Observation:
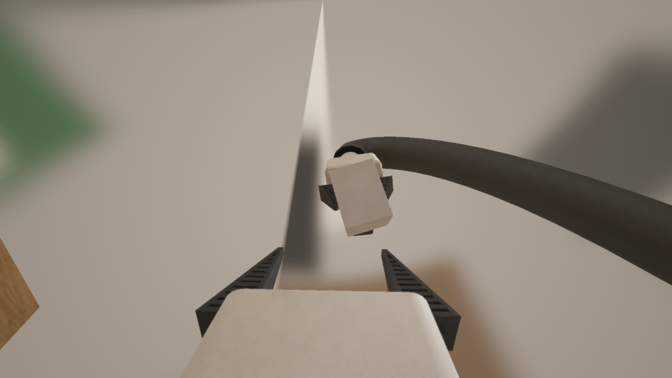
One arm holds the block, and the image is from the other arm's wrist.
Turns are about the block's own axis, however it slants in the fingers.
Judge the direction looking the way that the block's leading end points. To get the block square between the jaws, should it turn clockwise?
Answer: No

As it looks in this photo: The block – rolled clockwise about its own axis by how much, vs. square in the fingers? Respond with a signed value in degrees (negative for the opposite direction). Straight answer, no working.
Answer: -9

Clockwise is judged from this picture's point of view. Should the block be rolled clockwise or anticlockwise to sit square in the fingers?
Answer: Clockwise

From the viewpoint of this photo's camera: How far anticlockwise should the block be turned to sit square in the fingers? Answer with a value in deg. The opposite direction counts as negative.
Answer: -9
